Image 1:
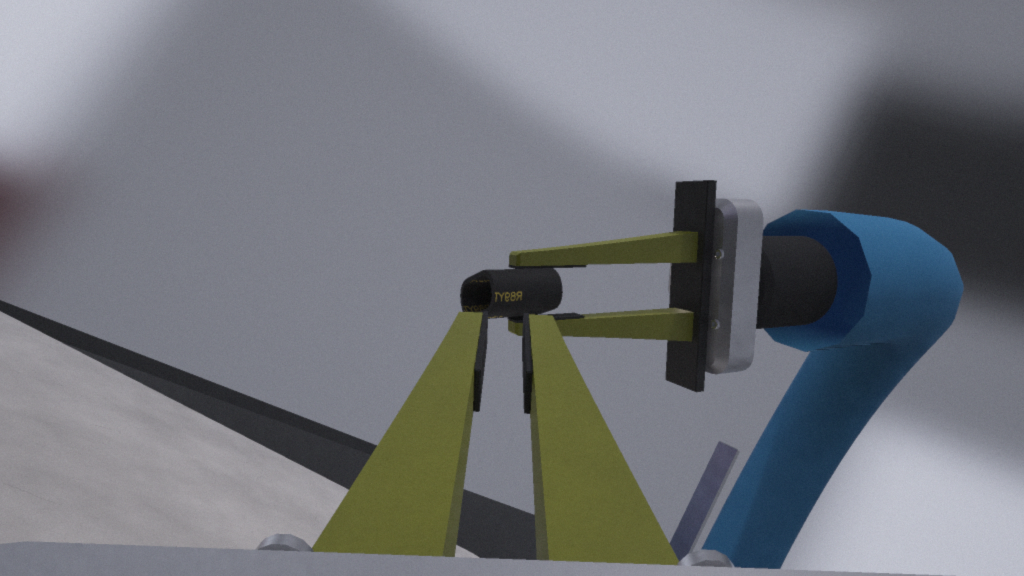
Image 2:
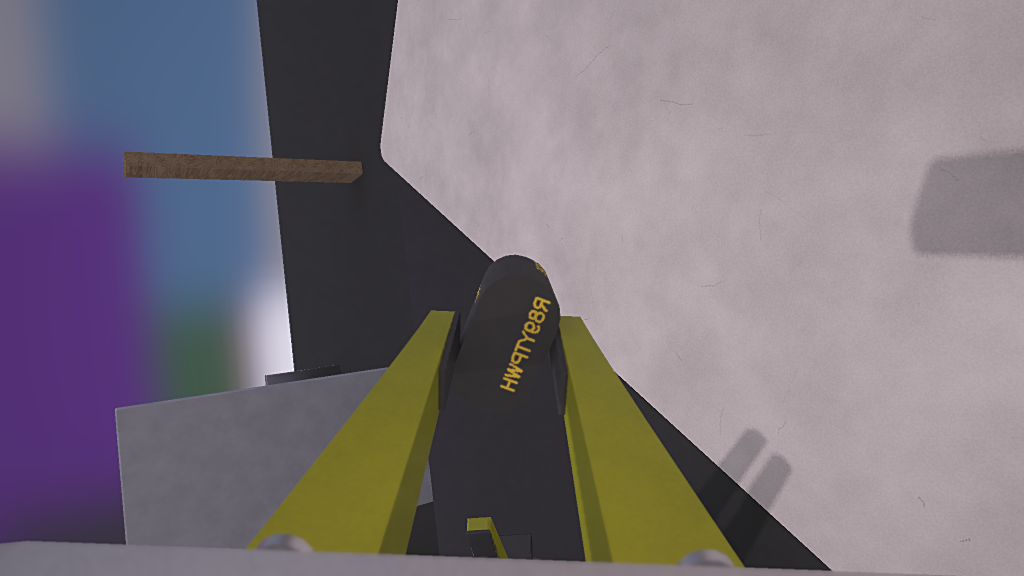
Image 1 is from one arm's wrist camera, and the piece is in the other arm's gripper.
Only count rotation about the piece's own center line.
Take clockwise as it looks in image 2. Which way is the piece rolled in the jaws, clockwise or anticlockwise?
clockwise
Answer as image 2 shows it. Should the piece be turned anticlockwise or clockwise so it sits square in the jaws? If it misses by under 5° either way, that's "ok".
anticlockwise
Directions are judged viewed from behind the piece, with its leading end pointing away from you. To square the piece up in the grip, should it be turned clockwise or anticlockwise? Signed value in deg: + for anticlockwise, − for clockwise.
+19
